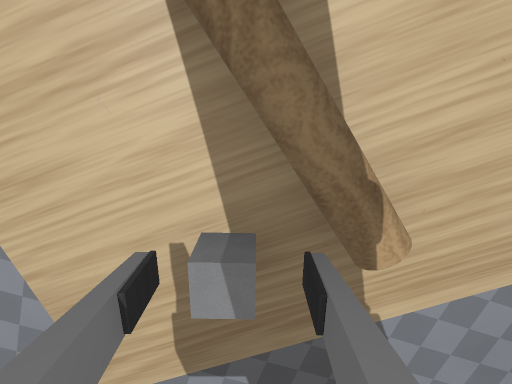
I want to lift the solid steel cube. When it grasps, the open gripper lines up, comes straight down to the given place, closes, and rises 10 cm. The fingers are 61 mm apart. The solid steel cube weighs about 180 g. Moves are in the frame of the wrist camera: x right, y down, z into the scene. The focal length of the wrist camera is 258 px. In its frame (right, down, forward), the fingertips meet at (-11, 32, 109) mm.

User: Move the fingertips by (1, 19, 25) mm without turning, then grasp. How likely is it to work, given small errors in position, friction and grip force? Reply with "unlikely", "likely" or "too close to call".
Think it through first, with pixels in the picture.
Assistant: Open fingertips: (178, 289) and (296, 289)
Their height above the table: 8 mm
Way in: clear.
The fingers overlap it by 20 mm from their tips.
Width at the pads: 28 mm
Once gripped, the pads press on it head-on.
Weight: about 180 g
Center of mass: (226, 272), 12 mm horizontally from the middle of where it's gripped
The pads can hold that.
Answer: likely
